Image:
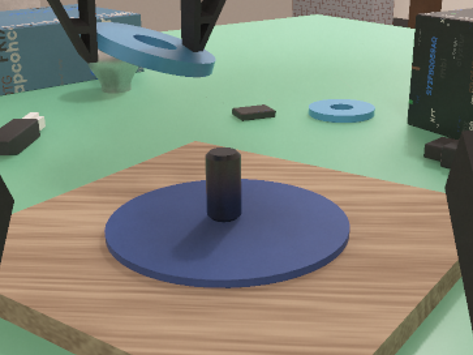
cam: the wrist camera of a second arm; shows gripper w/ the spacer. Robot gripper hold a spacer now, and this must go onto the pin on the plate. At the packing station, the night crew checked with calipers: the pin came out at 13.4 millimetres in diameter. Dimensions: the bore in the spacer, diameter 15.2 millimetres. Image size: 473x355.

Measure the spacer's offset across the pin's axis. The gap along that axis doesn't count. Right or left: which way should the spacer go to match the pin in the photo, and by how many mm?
Right, 23.7 mm
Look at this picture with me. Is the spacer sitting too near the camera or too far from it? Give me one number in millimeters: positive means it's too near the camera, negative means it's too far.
+5.2 mm
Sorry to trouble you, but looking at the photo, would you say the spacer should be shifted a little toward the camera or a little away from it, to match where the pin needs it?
away
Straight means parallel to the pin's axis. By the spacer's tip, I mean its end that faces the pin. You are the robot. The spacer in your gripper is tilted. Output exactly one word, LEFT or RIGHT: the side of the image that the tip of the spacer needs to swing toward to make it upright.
RIGHT
